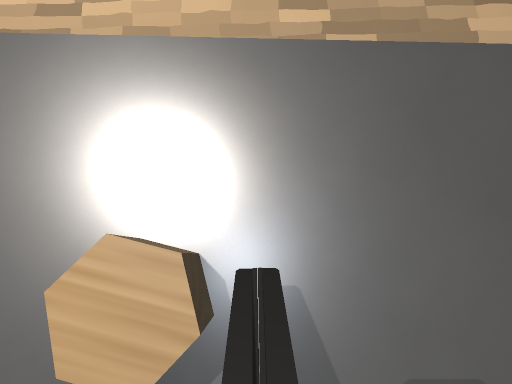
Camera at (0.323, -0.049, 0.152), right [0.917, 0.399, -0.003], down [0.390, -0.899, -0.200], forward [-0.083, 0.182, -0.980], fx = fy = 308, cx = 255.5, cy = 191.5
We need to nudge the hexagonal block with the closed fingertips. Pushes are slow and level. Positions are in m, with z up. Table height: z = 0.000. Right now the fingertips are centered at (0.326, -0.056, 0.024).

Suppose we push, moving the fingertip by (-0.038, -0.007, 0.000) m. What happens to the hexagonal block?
It slides, and turns counterclockwise by about 10° (seen from above).

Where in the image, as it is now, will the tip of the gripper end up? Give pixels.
(164, 251)

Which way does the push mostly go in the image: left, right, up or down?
left

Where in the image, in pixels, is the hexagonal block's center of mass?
(139, 305)

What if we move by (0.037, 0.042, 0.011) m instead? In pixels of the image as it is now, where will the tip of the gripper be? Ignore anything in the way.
(389, 209)

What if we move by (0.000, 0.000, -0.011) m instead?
(257, 271)

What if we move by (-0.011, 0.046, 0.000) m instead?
(275, 161)
